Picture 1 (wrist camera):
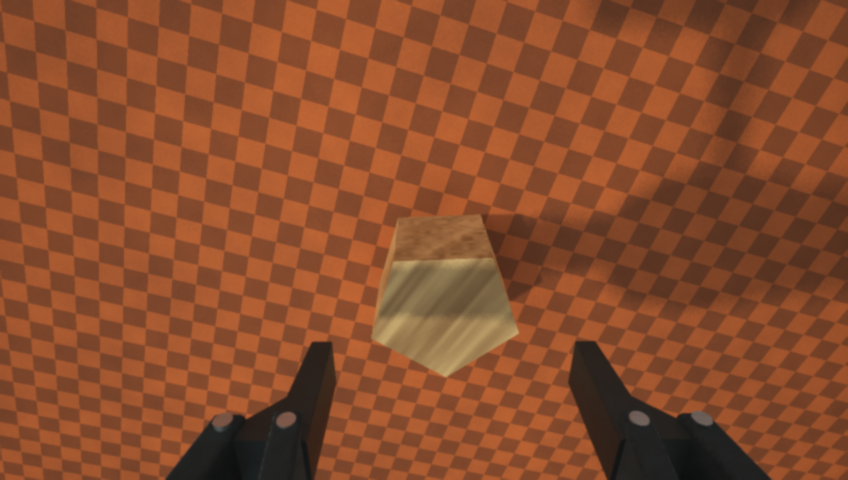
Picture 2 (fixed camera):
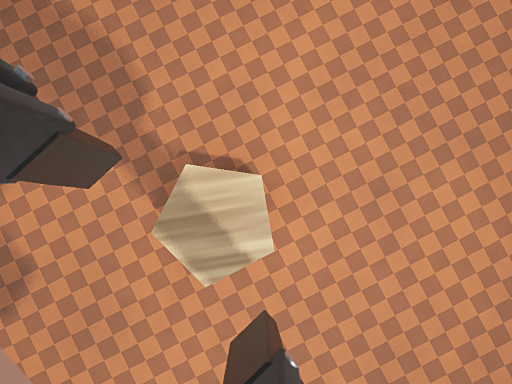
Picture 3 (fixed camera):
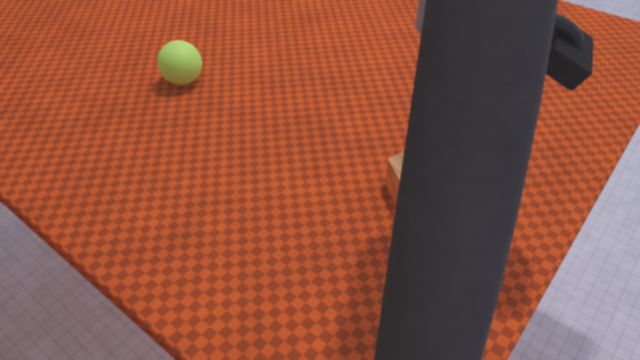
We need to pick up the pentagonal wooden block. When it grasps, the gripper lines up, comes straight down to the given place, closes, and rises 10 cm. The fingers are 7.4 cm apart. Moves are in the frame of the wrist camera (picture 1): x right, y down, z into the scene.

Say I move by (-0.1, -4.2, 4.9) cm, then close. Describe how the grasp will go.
It's held firmly, and lifts cleanly.

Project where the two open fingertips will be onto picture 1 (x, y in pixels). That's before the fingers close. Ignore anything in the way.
(353, 231) and (531, 231)
